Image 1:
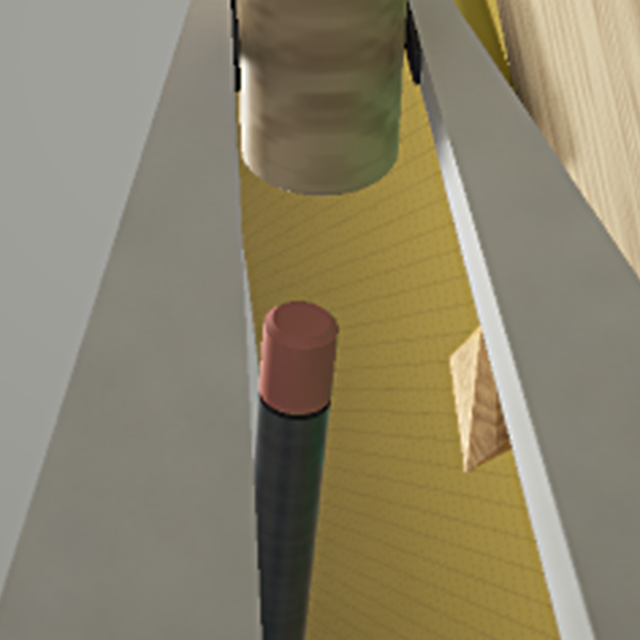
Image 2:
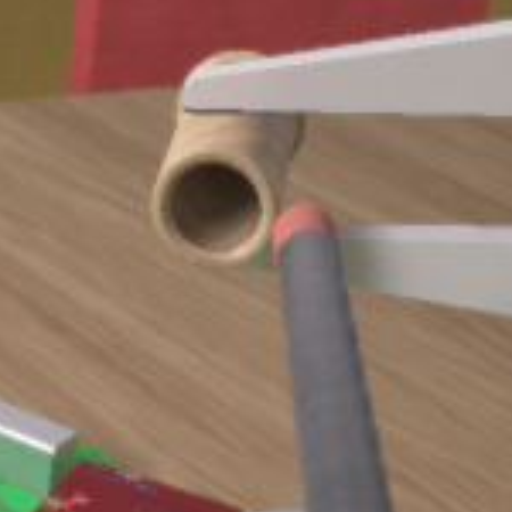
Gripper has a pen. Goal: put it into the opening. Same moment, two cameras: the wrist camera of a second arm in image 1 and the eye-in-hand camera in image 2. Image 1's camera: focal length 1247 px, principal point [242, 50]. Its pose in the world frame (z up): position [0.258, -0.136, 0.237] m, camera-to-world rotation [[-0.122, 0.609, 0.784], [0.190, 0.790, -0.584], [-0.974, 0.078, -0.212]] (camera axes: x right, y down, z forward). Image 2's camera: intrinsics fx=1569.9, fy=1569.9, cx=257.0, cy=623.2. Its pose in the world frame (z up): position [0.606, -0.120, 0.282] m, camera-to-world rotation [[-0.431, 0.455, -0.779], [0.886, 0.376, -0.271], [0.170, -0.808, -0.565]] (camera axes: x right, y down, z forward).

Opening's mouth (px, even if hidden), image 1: [319, 148]
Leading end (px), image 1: [301, 318]
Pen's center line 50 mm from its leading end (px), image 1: [275, 610]
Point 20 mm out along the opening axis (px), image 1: [318, 267]
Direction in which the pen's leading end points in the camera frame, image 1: [0.05, -0.91, -0.42]
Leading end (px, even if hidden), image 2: [304, 232]
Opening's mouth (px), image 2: [214, 211]
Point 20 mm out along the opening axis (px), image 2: [198, 267]
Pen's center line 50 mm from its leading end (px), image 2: [326, 374]
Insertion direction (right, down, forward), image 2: [0.10, -0.62, 0.78]
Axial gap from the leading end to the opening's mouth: 15 mm
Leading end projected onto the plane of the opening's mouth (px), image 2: [310, 192]
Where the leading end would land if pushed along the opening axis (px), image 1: [302, 227]
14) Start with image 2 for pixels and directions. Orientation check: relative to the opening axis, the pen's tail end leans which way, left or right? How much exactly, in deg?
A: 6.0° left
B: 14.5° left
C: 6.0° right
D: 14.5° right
C
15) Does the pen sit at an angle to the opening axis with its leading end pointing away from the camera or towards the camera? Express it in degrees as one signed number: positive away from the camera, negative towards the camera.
6.2
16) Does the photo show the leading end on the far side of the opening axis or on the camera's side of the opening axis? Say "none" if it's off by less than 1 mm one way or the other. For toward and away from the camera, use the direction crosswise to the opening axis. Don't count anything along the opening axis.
Camera's side
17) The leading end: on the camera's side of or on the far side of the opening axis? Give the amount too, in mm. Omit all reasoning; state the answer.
Camera's side, 7 mm
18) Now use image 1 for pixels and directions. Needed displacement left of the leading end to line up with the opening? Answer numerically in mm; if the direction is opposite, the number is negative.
-2
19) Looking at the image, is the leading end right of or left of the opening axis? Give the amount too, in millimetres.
Left, 2 mm
